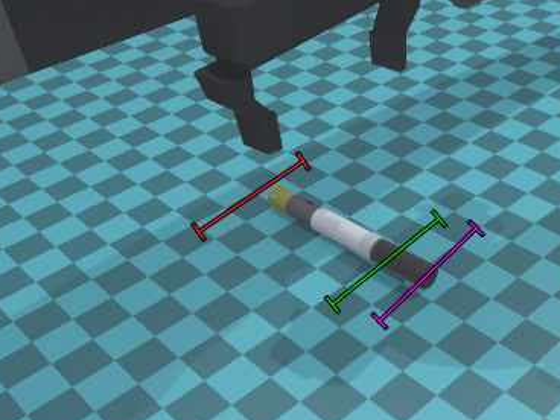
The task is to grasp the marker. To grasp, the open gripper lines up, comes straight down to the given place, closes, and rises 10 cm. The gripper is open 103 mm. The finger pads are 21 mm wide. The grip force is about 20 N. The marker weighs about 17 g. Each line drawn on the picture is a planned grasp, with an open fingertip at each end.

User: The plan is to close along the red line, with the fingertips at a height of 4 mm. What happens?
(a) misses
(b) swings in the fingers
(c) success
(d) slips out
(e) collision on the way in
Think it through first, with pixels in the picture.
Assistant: Open fingertips: [198, 231] and [303, 161]
Way in: clear.
Between the pads: nothing. They close 9 mm to the side of it.
Answer: a
